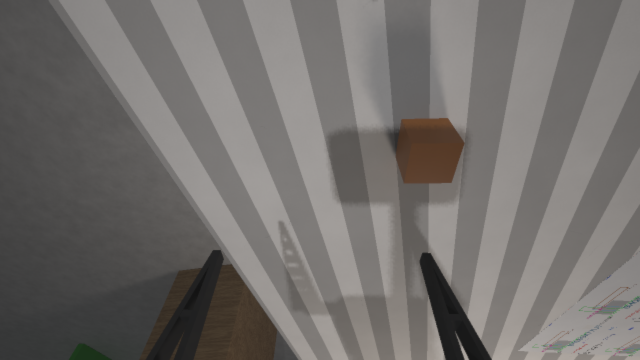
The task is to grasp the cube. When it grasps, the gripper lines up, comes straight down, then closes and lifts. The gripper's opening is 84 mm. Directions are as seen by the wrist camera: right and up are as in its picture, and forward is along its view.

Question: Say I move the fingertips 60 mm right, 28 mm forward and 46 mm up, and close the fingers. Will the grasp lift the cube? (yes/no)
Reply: yes

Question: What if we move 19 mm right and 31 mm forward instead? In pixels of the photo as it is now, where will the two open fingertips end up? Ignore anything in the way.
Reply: [278, 239] and [437, 241]
